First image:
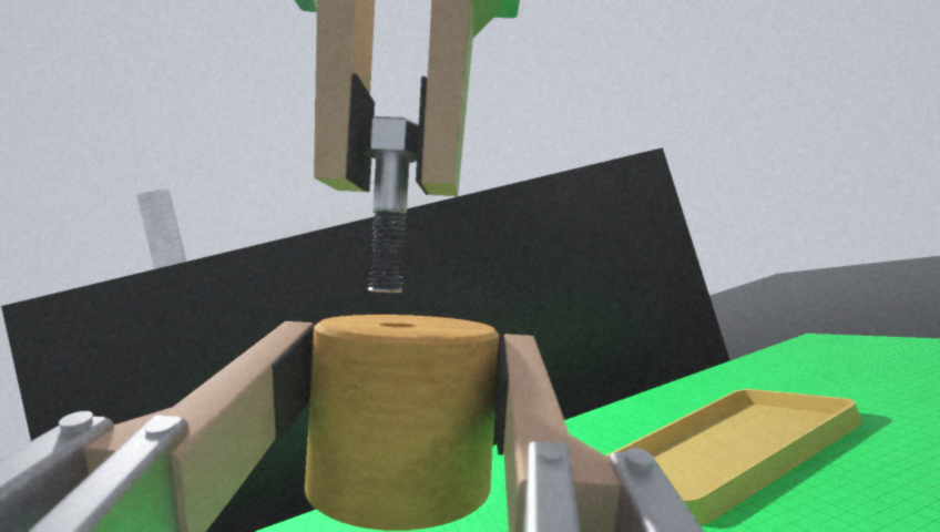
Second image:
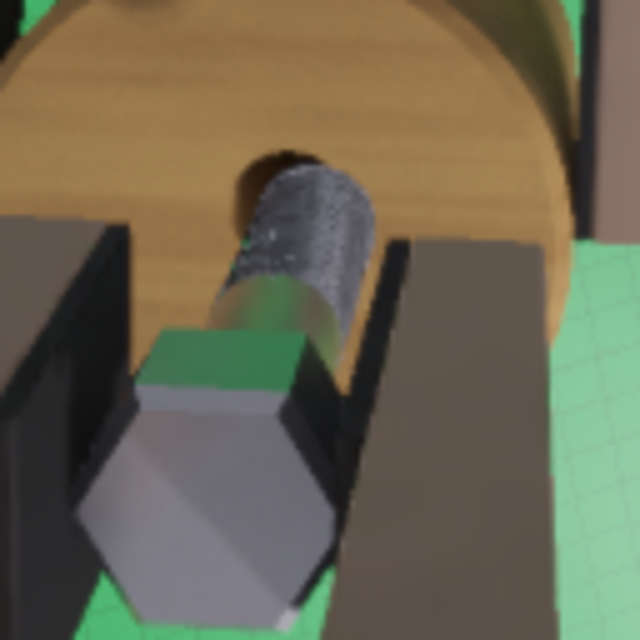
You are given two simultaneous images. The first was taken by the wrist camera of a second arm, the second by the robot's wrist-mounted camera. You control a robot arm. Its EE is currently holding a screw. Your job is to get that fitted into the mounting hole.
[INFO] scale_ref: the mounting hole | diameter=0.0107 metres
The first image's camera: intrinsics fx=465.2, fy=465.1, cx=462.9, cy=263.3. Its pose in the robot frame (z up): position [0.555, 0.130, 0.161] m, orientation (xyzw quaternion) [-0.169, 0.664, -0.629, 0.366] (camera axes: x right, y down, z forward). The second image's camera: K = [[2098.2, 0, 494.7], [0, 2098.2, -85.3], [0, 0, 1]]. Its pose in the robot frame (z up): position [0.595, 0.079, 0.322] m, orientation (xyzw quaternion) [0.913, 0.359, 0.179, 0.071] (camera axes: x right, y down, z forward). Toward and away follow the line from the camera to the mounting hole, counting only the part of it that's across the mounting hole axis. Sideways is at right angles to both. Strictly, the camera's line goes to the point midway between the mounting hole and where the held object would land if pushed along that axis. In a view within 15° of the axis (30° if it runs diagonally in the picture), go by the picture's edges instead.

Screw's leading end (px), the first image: (385, 291)
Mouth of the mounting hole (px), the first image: (397, 325)
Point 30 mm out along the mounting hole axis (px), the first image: (403, 222)
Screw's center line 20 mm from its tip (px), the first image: (389, 221)
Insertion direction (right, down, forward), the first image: [-0.05, 1.00, -0.01]
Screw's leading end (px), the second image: (317, 220)
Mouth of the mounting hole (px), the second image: (290, 210)
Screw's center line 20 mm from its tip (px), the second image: (280, 322)
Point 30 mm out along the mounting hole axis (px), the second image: (229, 360)
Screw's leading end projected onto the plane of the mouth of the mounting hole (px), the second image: (332, 178)
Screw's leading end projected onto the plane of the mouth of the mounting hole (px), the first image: (383, 325)
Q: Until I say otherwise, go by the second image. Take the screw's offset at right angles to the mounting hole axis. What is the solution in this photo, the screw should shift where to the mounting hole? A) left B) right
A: A
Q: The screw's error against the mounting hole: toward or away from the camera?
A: Toward
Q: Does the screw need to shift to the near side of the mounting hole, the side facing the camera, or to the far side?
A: far
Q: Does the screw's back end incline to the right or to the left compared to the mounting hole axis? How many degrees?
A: 0°
